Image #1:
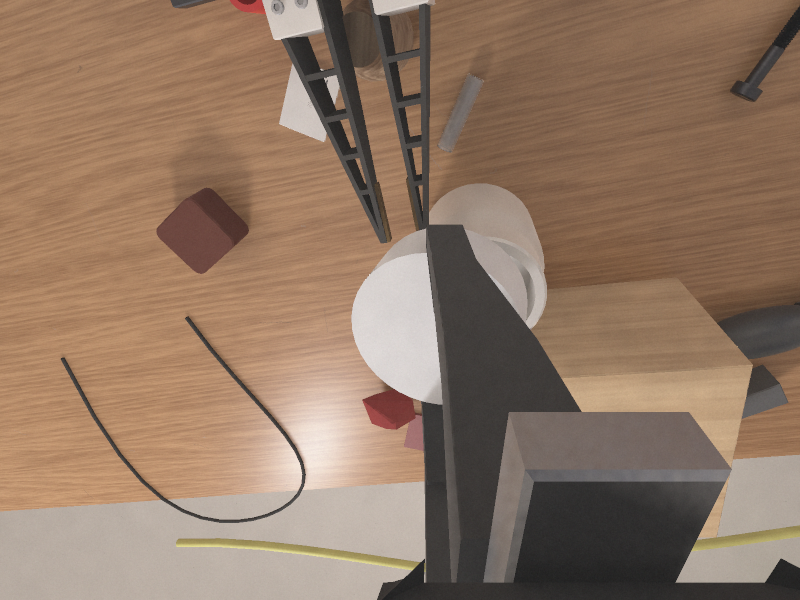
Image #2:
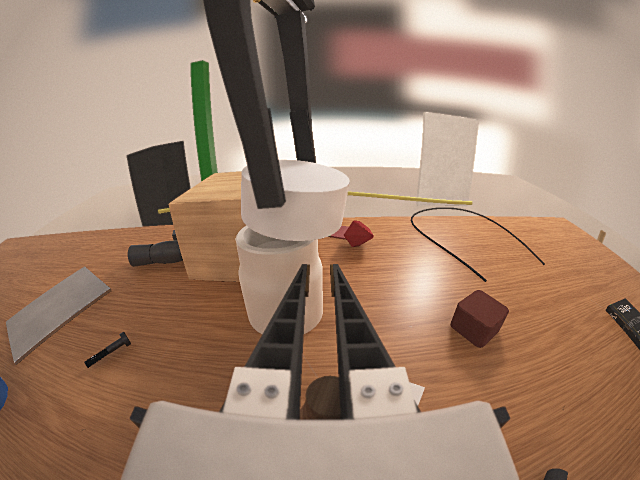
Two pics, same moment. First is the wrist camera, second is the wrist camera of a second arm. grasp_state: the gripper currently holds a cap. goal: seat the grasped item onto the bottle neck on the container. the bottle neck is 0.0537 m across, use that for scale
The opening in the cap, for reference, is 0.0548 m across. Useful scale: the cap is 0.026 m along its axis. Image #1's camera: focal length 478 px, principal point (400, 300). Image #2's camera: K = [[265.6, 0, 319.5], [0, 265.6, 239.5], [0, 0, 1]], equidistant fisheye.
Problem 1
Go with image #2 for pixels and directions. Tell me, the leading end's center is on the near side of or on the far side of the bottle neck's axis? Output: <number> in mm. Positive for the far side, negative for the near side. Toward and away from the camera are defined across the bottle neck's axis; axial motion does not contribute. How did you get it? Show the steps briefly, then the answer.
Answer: Image #2: leading end at (291, 215), bottle neck at (276, 232)
Image #1: leading end at (447, 300), bottle neck at (480, 297)
Let g be the gap along the axis, d the offset away from image #2's camera, and s the offset to the right in image #2
s ≈ 10.5 mm
In image #2 it looks 9.0 mm out along the axis: 0.9 g + 0.43 d - 0.01 s = 9.0
In image #1 it looks 0.2 mm out along the axis: 0.48 g + 0.86 d + 0.2 s = 0.2
Solving: g = 15.2 mm, d = -10.7 mm
Final answer: -10.7

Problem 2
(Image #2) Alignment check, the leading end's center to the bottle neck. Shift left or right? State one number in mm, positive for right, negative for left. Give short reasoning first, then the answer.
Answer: Leading end at (291, 215), bottle neck at (276, 232)
Gap along the axis ≈ 15.1 mm
Pushed straight on, it lands at (293, 237)
Its miss has a component of 16.6 px right
Scale that way ≈ 1.58 px/mm
Offset = 16.6 / 1.58 = 10.5 mm
Final answer: -10.5

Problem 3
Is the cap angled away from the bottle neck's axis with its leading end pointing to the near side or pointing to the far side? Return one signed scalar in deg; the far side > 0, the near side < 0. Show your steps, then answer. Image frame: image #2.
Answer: Leading end at (291, 215)
20 mm back along its center line: (294, 183)
If it were straight, that would be at (289, 182)
The difference has a component of 0.6 px to the near side
At about 0.46 px/mm, that's 0.6 / 0.46 = 1.3 mm
Its rear end leans asin(1.3 / 20) = 4° that way, so its leading end points to the far side
Final answer: 4

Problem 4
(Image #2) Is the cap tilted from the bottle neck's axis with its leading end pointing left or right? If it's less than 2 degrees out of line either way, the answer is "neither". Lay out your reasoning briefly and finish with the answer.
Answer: Leading end at (291, 215)
20 mm back along its center line: (294, 183)
If it were straight, that would be at (289, 182)
The difference has a component of 4.8 px right
At about 1.78 px/mm, that's 4.8 / 1.78 = 2.7 mm
Its rear end leans asin(2.7 / 20) = 8° that way, so its leading end points left
Final answer: Left
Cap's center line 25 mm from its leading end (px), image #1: (434, 333)
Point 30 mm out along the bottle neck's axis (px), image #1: (483, 337)
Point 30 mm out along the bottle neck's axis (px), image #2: (272, 187)
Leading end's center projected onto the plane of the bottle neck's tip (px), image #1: (448, 282)
